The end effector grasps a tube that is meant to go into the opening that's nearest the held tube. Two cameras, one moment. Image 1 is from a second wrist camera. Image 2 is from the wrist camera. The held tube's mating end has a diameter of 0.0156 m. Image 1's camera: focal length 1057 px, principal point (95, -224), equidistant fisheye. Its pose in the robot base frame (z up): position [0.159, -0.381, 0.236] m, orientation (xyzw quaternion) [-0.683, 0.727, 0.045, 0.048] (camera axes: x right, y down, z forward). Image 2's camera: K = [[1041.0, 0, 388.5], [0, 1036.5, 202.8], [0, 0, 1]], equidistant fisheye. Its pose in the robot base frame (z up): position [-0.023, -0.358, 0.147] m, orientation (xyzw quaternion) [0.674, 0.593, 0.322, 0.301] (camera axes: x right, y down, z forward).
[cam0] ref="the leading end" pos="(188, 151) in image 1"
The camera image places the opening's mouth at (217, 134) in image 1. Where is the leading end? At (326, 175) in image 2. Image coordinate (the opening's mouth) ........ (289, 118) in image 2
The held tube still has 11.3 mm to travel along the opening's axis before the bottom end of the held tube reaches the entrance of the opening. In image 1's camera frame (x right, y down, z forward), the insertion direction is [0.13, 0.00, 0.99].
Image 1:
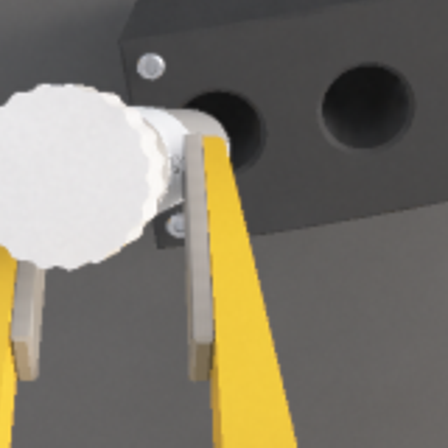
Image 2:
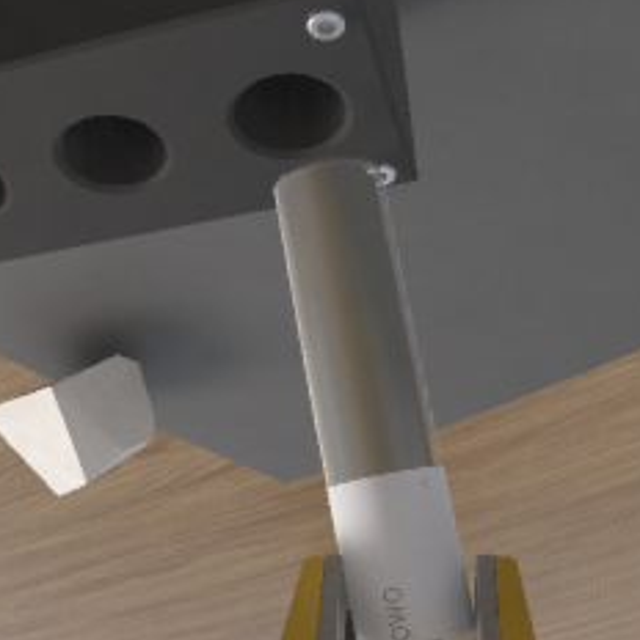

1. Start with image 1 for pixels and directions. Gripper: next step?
Tilt the tube's rear end 8 degrees right and 18 degrees away from the camera, pivoting on its leading end. Shift the tube 5 mm right. Then guide it straight in.
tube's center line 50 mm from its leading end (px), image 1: (132, 162)
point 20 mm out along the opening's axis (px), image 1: (214, 172)
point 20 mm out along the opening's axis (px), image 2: (292, 225)
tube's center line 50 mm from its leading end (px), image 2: (394, 524)
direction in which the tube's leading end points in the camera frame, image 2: [-0.19, -0.93, 0.33]
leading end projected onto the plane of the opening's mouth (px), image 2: (323, 118)
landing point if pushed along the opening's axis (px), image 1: (190, 131)
